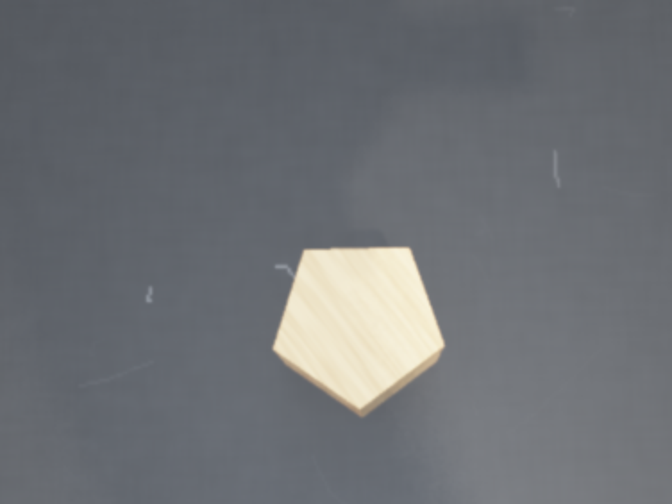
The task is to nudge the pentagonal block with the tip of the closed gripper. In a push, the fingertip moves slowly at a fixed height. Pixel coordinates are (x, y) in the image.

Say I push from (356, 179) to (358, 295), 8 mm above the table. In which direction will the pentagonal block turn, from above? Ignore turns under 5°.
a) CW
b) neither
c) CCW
b
